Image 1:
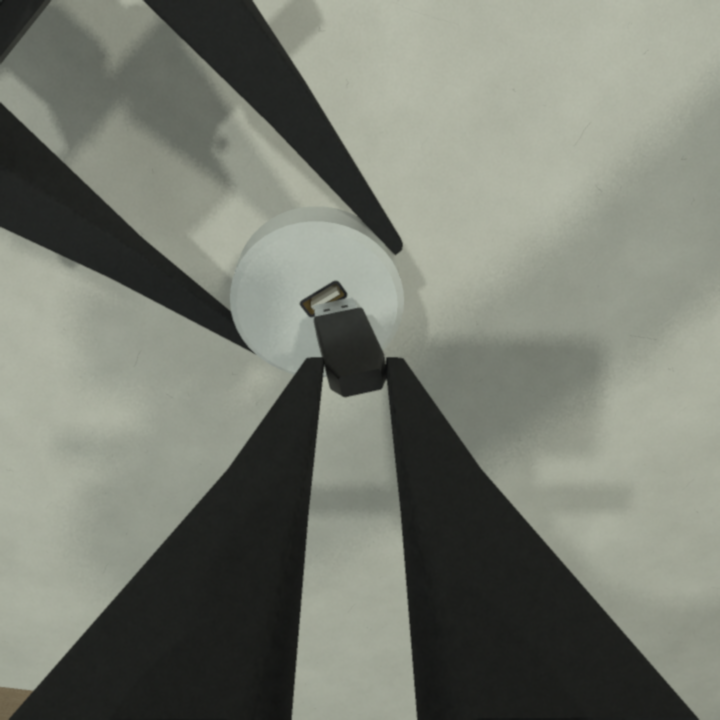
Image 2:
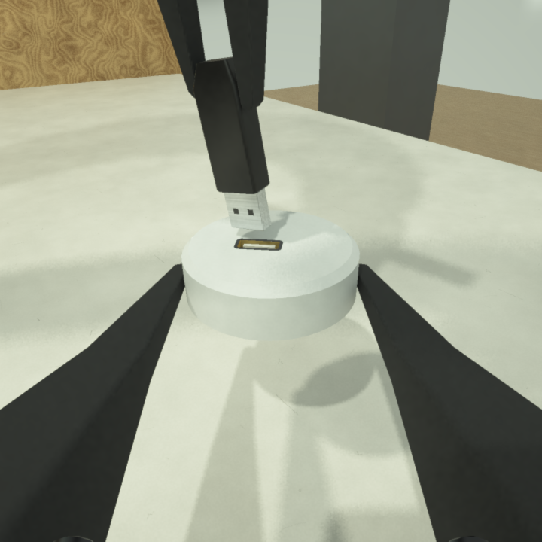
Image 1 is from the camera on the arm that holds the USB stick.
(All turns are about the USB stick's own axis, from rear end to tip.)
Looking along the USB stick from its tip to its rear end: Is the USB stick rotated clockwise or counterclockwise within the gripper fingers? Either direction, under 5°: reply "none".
clockwise
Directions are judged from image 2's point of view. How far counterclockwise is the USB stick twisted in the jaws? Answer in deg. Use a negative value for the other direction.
8.6
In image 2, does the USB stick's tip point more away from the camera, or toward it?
away
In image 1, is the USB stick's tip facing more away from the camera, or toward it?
away
